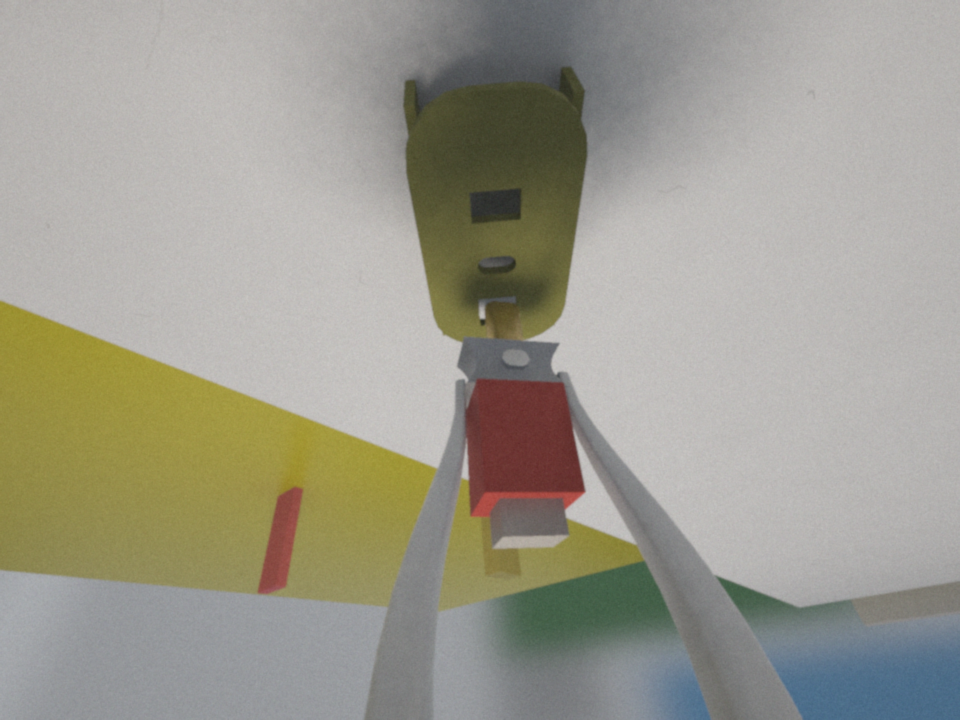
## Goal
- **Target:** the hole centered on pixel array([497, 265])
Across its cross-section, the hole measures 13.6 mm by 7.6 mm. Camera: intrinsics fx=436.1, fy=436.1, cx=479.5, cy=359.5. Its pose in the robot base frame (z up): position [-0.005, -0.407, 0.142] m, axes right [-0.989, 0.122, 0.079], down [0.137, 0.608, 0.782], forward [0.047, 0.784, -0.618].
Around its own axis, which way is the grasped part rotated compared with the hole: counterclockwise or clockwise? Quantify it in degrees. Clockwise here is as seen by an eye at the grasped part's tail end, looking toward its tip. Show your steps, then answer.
Across its tip, its midline runs from [485, 306] to [517, 308]
Matched to the hole, that would run from [485, 309] to [517, 306]
So it's rolled about 13° clockwise
=> clockwise, 13 deg
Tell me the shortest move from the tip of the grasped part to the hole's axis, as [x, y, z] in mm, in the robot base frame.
[-0.4, -14.4, 0.0]
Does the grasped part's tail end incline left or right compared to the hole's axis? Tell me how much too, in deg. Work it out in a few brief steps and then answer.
Tip at [501, 307]
50 mm back along its center line: [516, 432]
If it were straight, that would be at [519, 426]
The difference has a component of 4.4 px left
At about 3.34 px/mm, that's 4.4 / 3.34 = 1.3 mm
Its tail end leans asin(1.3 / 50) = 1° that way, so its tip points right
=> left, 1 deg
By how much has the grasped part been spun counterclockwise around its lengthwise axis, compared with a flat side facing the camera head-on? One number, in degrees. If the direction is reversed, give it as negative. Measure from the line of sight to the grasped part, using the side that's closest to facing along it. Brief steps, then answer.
Across its tip, its midline runs from [485, 306] to [517, 308]
Square to the camera, that would run from [485, 309] to [517, 305]
So it's rolled about 17° clockwise
=> -17
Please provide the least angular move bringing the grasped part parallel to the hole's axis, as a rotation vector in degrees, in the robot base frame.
[4, -1, 0]
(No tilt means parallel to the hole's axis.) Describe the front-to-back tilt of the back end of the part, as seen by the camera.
Leaning away from the camera
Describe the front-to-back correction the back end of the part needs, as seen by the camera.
Leaning toward the camera
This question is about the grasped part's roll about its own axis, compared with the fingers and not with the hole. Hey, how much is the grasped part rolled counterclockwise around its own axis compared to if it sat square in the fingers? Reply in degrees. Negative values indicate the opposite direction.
-13
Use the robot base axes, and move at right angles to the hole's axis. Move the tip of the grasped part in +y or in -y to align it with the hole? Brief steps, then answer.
Move right ≈ 0.9 mm, along [-1.00, -0.03, 0.00]
Move away from the camera ≈ -14.4 mm, along [-0.03, 1.00, 0.00]
y: 0.9 × -0.03 + -14.4 × 1.0 = -14.4 mm
=> -y
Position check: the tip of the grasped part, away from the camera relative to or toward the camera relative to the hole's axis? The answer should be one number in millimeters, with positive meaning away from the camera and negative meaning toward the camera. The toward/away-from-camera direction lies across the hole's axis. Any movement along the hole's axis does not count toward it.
14.4
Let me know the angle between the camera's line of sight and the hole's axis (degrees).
40 deg
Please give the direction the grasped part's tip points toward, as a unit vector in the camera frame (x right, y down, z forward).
[-0.06, -0.82, 0.57]
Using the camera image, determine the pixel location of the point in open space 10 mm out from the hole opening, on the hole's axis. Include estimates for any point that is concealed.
[500, 284]
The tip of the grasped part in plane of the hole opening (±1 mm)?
no
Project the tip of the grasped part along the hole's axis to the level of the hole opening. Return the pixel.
[499, 295]
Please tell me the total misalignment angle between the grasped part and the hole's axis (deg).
4 deg
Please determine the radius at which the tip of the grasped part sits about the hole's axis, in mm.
14.4 mm
